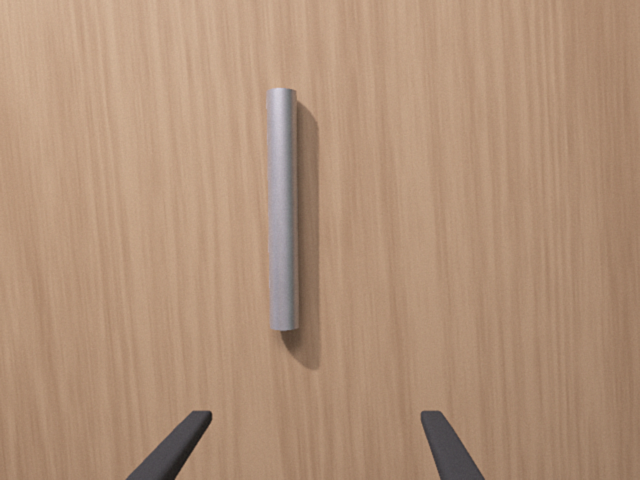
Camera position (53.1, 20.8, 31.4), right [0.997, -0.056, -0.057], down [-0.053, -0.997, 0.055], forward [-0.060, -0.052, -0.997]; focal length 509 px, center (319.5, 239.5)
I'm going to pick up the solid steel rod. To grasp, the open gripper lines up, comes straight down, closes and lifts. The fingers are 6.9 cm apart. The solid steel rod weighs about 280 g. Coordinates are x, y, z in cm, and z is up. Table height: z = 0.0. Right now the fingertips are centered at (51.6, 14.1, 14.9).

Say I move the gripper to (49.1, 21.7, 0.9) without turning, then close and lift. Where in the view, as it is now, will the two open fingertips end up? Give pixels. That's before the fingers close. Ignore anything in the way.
(225, 202) and (339, 199)

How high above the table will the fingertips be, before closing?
0.9 cm

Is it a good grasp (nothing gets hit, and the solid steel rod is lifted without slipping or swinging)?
Yes
